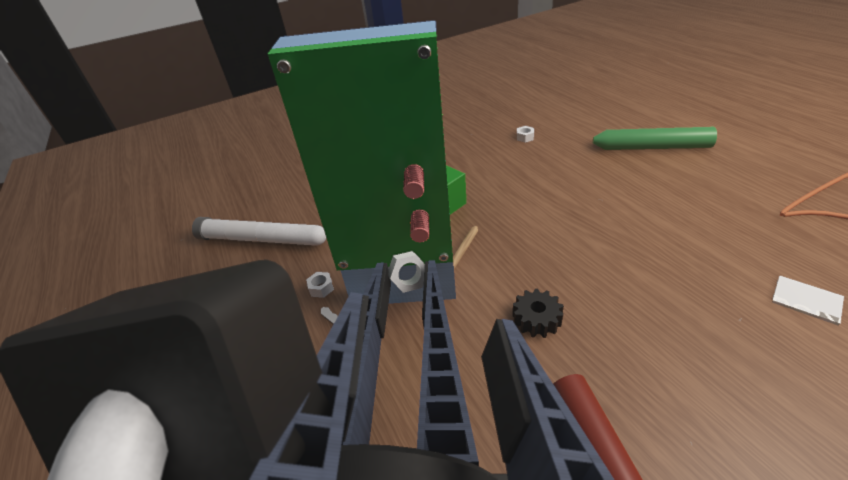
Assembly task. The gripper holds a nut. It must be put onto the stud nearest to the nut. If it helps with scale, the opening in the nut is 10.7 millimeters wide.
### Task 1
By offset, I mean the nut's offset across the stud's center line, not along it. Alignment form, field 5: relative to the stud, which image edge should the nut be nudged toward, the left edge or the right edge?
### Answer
Right edge
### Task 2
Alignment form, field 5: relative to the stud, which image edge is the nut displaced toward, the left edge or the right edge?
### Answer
Left edge
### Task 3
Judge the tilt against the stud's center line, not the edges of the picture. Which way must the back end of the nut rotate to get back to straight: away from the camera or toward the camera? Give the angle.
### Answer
Away from the camera, 31°
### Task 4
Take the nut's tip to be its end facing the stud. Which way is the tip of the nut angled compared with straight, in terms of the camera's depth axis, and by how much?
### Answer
Away from the camera, 31°
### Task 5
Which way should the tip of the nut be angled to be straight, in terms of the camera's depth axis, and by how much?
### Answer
Toward the camera, 31°
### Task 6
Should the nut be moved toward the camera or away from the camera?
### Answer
toward the camera
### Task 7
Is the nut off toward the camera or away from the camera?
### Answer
away from the camera
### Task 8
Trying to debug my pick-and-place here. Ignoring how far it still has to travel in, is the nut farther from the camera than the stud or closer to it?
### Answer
Farther
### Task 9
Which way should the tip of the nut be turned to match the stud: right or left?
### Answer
Right
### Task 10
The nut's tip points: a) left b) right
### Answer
a
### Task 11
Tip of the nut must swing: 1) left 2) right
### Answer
2
